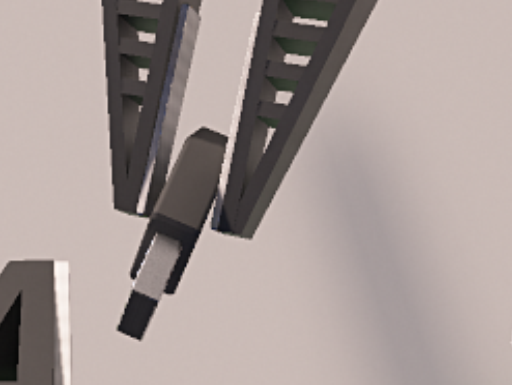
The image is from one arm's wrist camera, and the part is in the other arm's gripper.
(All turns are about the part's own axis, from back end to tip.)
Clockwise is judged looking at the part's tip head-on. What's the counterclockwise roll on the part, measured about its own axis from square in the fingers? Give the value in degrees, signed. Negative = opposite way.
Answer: -19

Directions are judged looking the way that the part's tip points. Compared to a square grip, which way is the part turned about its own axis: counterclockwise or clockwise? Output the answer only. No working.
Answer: Counterclockwise

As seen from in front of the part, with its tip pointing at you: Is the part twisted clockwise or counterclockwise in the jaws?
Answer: Clockwise

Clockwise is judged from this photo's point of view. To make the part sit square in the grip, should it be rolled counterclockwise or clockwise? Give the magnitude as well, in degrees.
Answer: Counterclockwise, 19°
